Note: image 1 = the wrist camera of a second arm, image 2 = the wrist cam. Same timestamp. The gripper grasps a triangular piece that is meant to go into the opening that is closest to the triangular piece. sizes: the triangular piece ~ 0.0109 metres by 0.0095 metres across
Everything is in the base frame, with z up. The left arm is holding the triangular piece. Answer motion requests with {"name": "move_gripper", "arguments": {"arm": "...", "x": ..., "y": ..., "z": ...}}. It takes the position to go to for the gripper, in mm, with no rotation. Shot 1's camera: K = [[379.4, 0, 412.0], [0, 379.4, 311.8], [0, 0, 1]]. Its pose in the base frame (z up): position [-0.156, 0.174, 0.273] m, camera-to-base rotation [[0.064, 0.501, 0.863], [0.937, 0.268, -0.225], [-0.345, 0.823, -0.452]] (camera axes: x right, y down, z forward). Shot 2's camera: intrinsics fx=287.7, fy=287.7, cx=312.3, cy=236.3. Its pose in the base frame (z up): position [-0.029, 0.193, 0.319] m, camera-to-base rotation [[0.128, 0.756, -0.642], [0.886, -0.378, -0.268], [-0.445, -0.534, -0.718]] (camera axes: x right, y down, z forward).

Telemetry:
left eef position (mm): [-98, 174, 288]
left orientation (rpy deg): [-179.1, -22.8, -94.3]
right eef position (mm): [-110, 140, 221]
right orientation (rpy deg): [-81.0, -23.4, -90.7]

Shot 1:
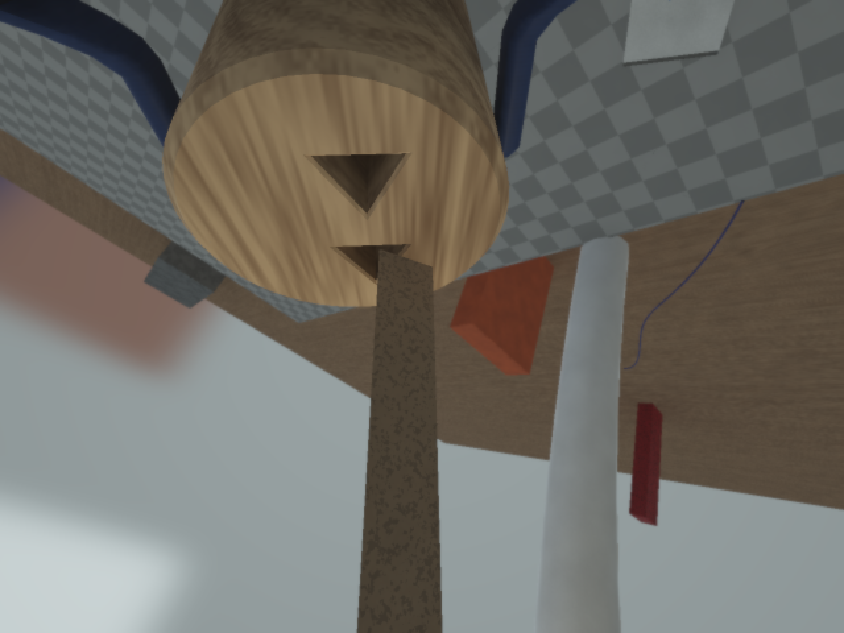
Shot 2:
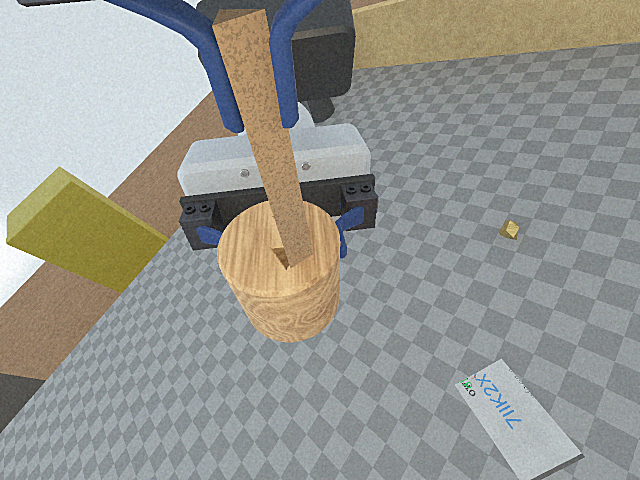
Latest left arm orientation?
[-179.1, -22.8, -94.3]
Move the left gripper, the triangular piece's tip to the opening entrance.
{"name": "move_gripper", "arguments": {"arm": "left", "x": -100, "y": 170, "z": 290}}
